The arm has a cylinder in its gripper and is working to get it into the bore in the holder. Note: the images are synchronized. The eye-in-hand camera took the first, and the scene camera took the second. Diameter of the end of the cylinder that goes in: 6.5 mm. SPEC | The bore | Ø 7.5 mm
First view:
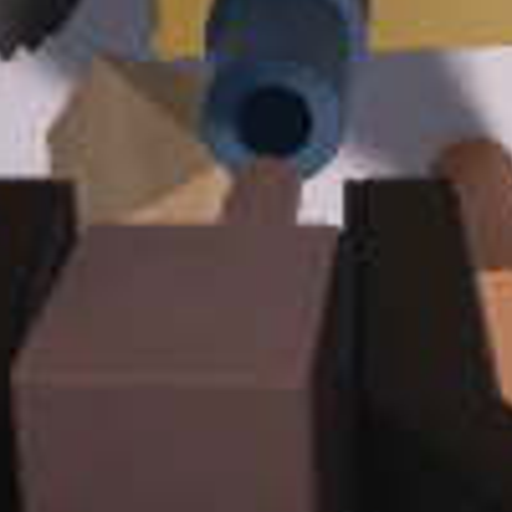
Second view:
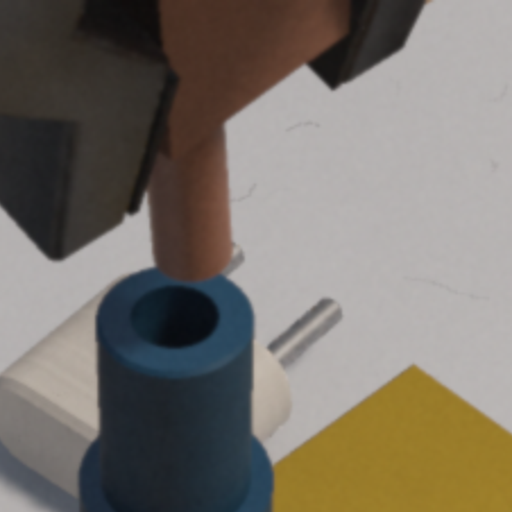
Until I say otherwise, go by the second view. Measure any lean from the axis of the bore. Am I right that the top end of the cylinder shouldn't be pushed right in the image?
No

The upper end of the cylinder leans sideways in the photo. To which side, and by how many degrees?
Left, 3°

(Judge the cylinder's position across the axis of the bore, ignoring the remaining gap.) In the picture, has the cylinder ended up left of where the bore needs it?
No

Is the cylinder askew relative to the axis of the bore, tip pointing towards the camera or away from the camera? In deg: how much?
Away, 3°

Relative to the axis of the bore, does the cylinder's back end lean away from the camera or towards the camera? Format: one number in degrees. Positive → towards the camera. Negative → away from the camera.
3

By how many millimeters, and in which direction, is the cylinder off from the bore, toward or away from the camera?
1.7 mm toward the camera

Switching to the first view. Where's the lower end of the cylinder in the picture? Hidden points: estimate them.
(267, 187)

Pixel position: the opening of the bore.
(273, 122)

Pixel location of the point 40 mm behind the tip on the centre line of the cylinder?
(177, 478)

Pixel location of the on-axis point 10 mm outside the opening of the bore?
(265, 171)

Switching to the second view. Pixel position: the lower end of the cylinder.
(193, 258)

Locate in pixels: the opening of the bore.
(174, 316)

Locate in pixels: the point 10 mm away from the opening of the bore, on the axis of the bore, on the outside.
(174, 229)

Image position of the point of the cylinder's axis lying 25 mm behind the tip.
(176, 29)

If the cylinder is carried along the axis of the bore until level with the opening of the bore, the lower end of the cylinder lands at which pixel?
(193, 330)

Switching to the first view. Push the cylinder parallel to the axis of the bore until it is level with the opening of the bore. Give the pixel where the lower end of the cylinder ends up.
(273, 145)
